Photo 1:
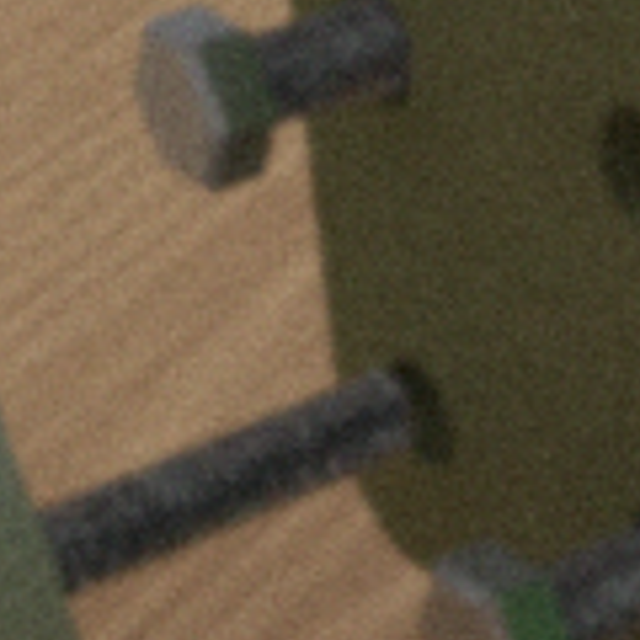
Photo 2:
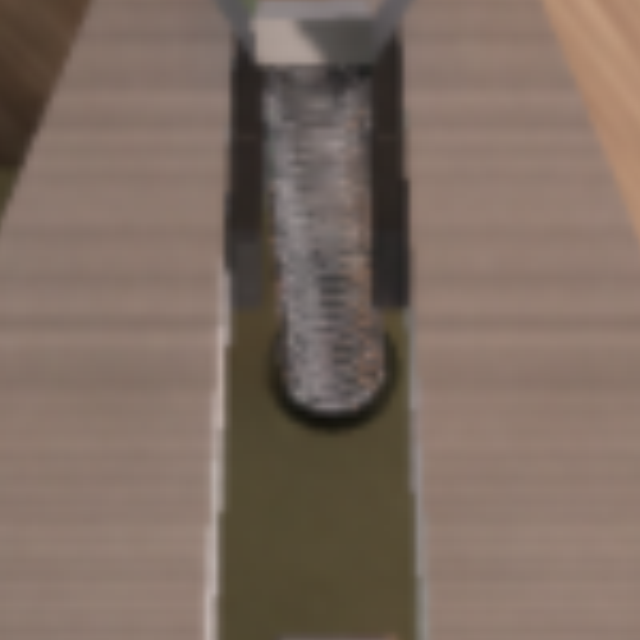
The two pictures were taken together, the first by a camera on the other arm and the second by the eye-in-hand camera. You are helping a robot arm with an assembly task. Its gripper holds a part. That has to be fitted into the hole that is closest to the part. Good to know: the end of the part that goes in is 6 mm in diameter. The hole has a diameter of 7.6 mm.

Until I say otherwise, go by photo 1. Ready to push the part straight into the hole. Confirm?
No. Move the part 1 mm down in the image. Then slide it straight in.
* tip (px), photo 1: (391, 411)
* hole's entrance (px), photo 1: (419, 413)
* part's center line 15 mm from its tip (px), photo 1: (186, 498)
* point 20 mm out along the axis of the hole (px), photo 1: (139, 520)
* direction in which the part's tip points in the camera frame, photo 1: [0.77, -0.34, 0.54]
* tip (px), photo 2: (332, 362)
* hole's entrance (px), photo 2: (331, 367)
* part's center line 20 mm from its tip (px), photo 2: (322, 149)
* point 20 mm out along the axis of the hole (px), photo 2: (333, 164)
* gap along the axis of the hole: 2 mm
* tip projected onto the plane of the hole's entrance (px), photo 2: (332, 381)
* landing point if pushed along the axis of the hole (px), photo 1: (417, 401)
